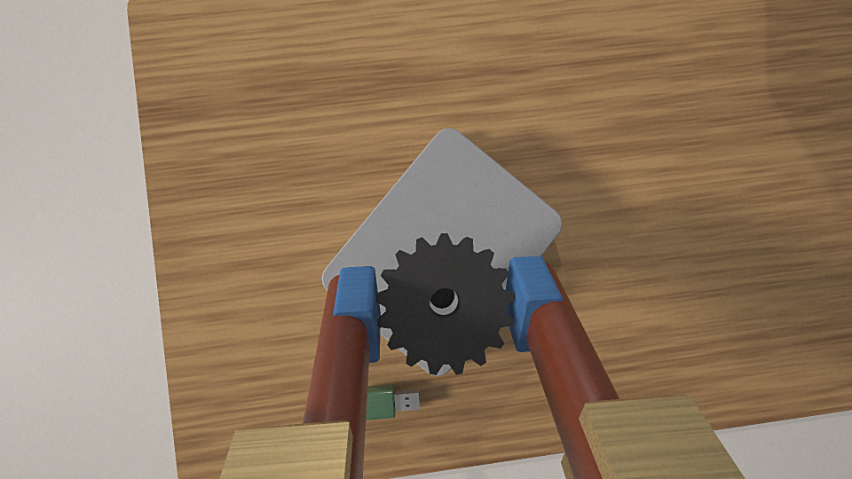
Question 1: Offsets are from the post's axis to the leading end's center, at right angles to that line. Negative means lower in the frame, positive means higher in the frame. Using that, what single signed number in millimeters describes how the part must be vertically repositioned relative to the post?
+0.8 mm
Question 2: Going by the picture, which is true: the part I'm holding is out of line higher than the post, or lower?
lower
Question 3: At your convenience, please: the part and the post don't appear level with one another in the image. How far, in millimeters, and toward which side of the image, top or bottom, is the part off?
Toward the bottom, 0.8 mm
